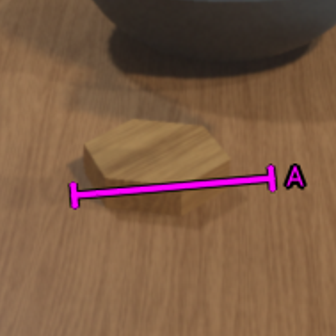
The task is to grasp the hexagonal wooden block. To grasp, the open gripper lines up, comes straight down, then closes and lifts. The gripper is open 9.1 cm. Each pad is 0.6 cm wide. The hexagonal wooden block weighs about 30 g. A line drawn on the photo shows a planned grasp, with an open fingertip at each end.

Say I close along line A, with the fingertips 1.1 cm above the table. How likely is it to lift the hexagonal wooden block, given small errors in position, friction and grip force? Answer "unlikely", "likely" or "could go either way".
unlikely
